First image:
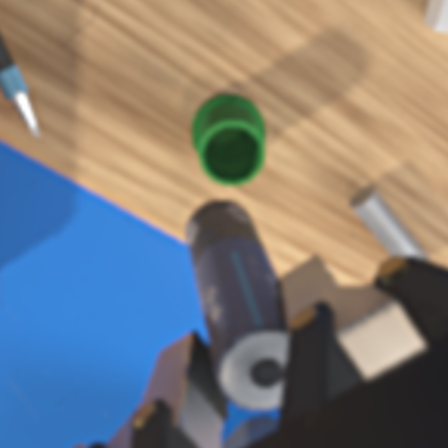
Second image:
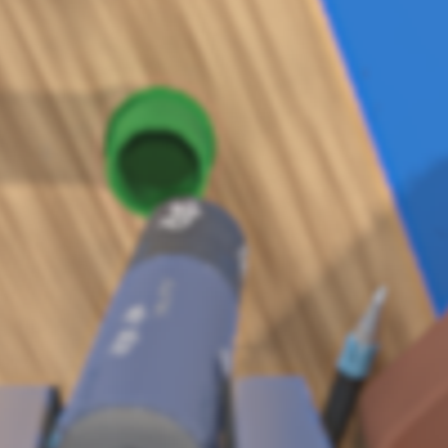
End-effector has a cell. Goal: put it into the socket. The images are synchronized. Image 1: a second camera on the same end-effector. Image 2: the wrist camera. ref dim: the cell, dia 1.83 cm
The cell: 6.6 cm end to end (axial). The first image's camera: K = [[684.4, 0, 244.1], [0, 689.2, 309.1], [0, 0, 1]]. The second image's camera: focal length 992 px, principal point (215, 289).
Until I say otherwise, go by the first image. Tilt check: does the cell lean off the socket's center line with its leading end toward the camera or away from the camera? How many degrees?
Away, 3.1 degrees
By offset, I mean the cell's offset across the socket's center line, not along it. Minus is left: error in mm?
-7 mm
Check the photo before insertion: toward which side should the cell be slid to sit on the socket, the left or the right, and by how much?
The right, 7 mm
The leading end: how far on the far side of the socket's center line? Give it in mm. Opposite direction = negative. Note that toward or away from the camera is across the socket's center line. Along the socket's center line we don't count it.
3
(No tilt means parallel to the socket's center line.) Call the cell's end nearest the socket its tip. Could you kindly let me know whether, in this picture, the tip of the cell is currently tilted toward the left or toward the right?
The tip is tilted toward the left.
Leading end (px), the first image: (219, 231)
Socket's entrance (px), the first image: (232, 154)
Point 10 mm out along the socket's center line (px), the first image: (234, 166)
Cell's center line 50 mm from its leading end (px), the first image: (252, 329)
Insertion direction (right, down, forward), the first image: [-0.08, -0.55, 0.83]
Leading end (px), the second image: (193, 249)
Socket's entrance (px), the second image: (157, 171)
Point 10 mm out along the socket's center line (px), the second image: (156, 185)
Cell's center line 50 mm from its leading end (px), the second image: (150, 402)
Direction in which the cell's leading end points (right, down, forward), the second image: [0.08, -0.41, 0.91]
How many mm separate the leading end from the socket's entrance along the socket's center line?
Hard to tell at this size: probably 33 to 56 mm. A closer look would settle it.
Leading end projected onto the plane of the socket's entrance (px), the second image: (192, 171)
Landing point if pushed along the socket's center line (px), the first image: (213, 167)
